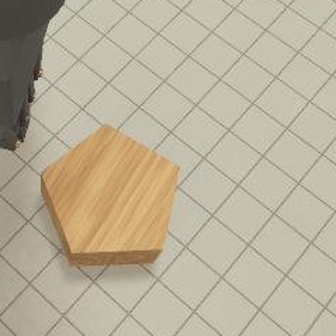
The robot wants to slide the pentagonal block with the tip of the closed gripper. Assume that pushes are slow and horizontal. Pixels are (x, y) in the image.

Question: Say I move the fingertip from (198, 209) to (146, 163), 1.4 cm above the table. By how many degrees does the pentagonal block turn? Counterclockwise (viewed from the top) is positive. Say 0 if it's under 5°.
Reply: 28
